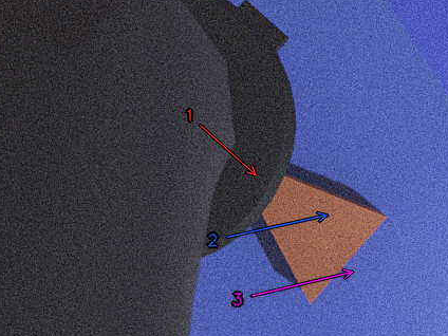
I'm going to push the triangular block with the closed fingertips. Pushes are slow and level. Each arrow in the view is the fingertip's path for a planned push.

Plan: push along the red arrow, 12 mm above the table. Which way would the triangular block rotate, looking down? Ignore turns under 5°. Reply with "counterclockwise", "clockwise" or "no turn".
no turn
